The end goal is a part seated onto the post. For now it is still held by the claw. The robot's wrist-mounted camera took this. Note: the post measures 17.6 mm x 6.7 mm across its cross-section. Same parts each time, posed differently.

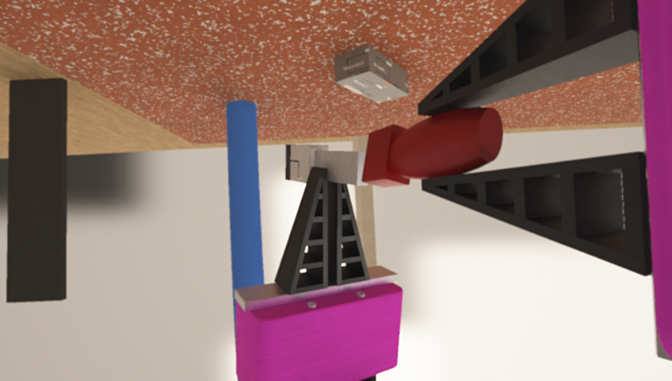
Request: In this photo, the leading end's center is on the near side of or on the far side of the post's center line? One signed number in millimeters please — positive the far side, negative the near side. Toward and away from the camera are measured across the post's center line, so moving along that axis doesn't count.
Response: -1.4
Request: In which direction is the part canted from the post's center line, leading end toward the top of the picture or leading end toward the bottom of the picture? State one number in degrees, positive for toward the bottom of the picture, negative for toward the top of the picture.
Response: 9
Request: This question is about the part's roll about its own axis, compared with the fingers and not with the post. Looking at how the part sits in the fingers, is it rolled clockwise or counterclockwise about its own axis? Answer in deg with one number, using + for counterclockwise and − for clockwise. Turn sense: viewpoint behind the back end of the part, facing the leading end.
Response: -14
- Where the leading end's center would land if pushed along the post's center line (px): (361, 159)

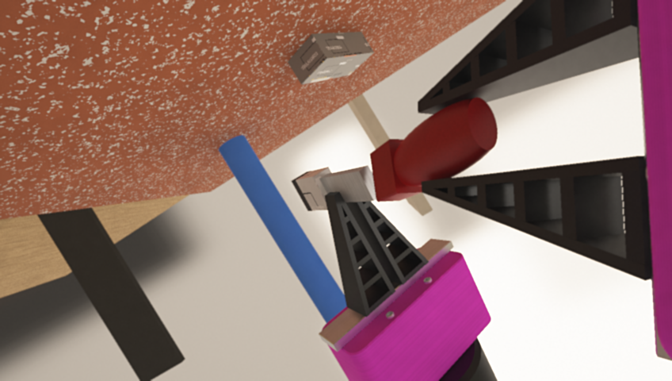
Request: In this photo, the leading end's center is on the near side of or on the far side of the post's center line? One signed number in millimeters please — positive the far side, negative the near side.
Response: 0.5
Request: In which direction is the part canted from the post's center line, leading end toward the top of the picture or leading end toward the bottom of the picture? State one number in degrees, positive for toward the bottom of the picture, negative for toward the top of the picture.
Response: 11
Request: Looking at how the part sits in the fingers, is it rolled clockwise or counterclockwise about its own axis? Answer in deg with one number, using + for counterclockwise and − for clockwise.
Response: 1
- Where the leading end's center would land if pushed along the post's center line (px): (371, 179)

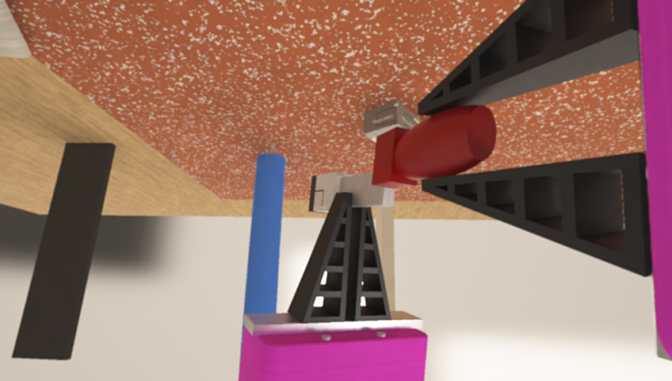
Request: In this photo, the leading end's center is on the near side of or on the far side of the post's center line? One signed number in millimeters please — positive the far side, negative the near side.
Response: -2.0
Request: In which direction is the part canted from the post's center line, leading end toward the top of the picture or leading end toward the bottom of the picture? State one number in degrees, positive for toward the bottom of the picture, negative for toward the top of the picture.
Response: 2
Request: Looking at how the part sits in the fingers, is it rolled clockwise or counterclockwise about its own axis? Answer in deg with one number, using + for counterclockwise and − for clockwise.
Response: -10
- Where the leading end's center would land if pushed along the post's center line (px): (382, 163)

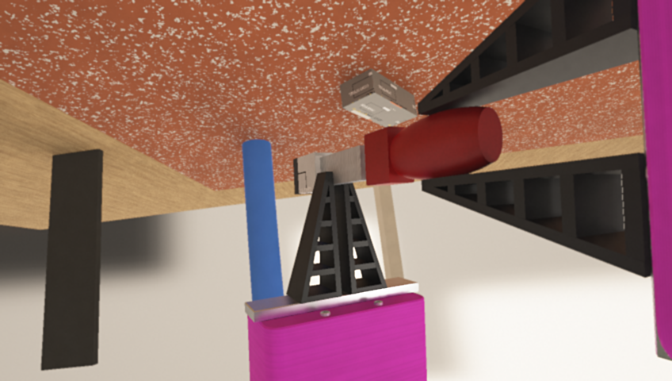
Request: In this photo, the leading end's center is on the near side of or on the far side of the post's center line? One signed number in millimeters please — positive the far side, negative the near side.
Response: 0.0
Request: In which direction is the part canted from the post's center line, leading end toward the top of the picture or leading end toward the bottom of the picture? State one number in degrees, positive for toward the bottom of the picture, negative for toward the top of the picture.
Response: 0
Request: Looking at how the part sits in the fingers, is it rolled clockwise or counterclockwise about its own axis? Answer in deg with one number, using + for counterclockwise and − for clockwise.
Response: 0
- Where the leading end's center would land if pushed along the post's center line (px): (366, 162)

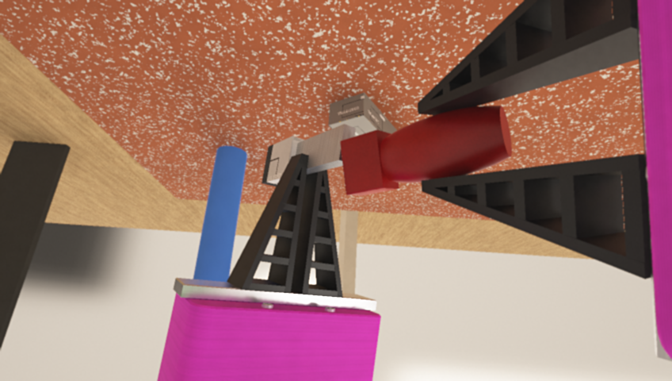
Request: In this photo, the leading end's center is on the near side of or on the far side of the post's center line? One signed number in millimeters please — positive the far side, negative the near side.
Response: -4.0
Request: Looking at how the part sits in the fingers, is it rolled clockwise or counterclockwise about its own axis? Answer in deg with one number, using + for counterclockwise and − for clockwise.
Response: -1
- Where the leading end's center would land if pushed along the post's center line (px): (347, 169)

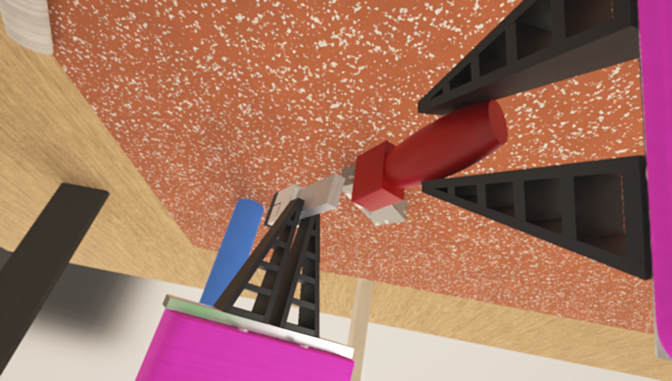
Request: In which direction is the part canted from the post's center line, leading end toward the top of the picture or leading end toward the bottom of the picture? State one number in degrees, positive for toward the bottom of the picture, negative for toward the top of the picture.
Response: 4
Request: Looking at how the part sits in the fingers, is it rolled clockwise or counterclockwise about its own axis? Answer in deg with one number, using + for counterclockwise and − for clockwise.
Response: -26
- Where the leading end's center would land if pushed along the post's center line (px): (336, 193)

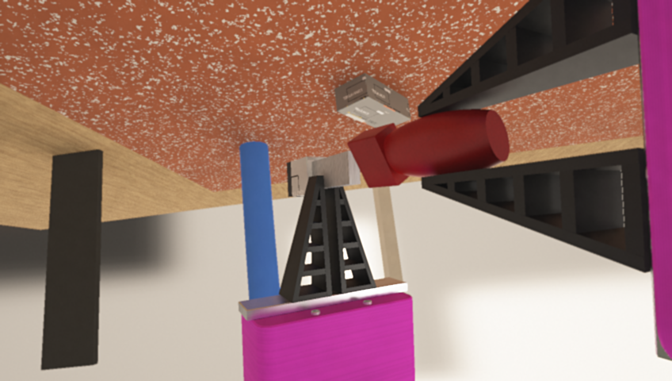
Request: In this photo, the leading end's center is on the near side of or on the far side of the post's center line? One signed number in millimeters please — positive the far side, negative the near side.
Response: -3.9
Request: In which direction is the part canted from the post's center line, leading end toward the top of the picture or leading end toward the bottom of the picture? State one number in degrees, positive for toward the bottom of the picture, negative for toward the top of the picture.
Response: -2
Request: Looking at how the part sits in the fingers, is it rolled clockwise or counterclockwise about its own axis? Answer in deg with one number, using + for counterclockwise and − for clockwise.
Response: 30
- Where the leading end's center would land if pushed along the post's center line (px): (347, 164)
